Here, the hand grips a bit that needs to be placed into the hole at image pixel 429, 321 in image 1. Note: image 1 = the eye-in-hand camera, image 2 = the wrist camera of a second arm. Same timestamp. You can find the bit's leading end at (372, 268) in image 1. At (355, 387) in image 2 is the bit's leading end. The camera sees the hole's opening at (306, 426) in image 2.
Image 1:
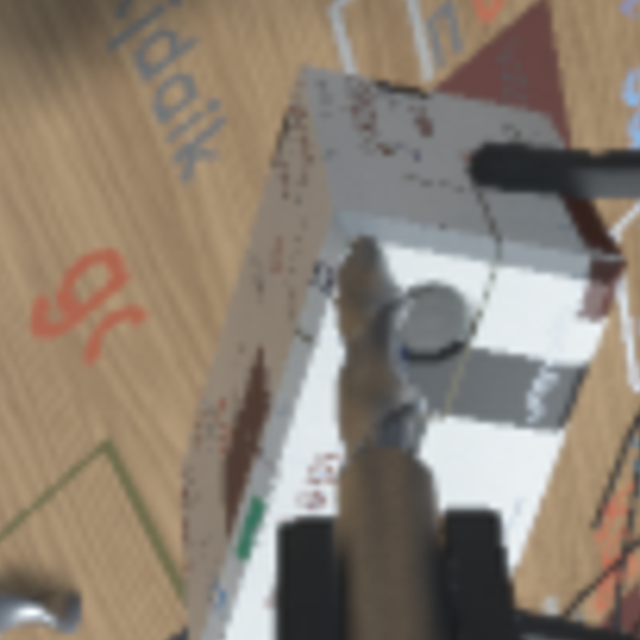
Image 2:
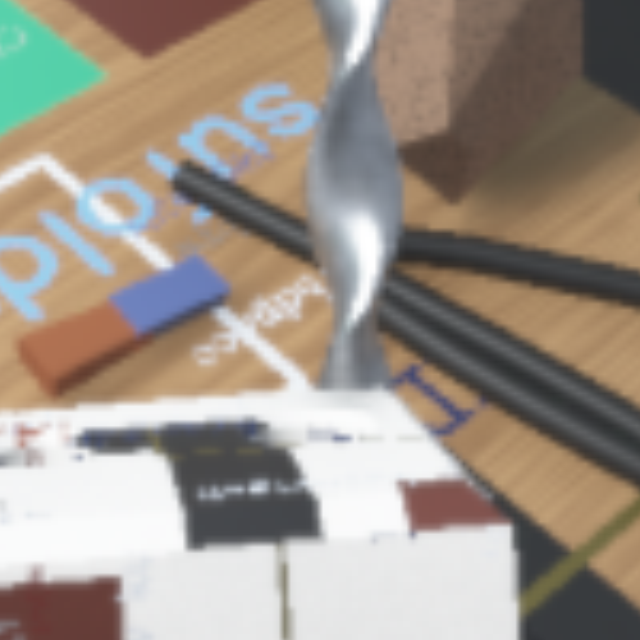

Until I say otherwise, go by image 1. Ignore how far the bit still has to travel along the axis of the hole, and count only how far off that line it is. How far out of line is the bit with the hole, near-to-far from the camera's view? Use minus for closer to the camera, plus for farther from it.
-10 mm
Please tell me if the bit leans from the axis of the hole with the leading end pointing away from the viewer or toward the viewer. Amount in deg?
Away, 8.0°
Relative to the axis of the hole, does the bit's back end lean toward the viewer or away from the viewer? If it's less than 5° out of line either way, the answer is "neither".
Toward
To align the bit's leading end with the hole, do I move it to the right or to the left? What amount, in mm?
Right, 5 mm
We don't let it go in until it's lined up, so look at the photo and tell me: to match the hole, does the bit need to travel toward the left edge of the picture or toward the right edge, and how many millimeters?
Toward the right edge, 5 mm
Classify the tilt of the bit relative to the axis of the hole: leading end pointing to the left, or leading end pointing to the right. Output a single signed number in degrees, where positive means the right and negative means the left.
4.3
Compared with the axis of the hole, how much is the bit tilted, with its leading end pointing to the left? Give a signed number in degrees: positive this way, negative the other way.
-4.3
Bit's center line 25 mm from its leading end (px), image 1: (378, 368)
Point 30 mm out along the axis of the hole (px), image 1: (477, 478)
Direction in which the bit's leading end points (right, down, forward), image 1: [-0.05, -0.21, 0.98]
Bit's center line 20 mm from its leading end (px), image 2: (353, 164)
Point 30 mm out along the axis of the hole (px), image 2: (282, 75)
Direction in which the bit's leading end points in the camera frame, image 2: [-0.01, 0.99, -0.11]
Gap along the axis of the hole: 1 mm
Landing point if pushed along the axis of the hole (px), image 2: (356, 395)
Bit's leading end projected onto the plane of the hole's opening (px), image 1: (371, 265)
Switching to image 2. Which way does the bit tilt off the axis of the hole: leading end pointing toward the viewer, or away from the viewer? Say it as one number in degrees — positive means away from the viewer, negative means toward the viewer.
-8.3
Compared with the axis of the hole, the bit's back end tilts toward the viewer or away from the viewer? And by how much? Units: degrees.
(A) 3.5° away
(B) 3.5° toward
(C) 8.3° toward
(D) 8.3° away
D
